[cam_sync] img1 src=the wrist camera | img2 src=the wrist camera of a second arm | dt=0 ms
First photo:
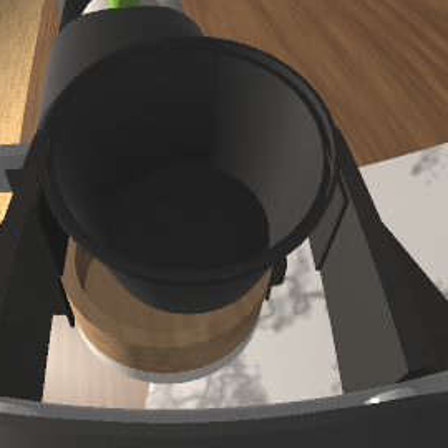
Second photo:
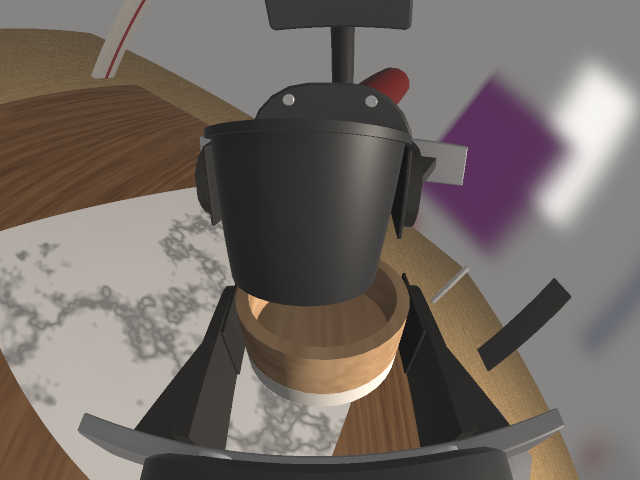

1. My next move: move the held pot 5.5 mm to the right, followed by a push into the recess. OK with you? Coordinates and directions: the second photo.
No. Tilt the held pot's tail end 2° to the left and 12° nearer to the camera, pivoting on its leading end. Then make that move, and slide it straight in.
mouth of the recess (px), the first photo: (165, 252)
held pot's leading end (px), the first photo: (188, 233)
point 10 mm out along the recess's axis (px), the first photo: (163, 226)
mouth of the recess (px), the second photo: (322, 289)
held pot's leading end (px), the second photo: (303, 270)
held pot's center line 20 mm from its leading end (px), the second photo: (305, 198)
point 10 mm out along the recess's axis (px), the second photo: (323, 260)
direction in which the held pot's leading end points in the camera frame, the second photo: [-0.04, 0.95, 0.31]
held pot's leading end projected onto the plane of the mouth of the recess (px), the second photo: (303, 288)
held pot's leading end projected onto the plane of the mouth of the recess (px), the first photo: (188, 249)
